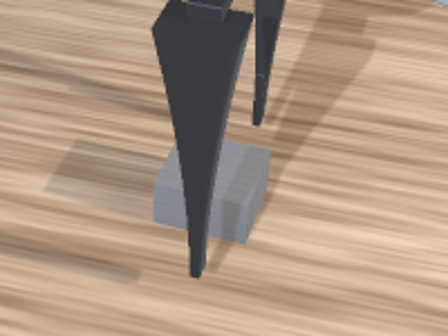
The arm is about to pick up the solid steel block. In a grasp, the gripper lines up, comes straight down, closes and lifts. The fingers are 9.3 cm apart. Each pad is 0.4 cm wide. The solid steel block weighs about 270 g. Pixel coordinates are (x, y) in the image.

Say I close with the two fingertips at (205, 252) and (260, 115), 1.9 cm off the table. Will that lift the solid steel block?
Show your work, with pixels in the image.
Way in: clear.
The fingers overlap it by 0.4 cm from their tips.
Width at the pads: 3.7 cm
Once gripped, the pads press on it head-on.
Weight: about 270 g
Center of mass: (212, 186), 1.0 cm horizontally from the middle of where it's gripped
The pads can hold that.
Answer: Yes
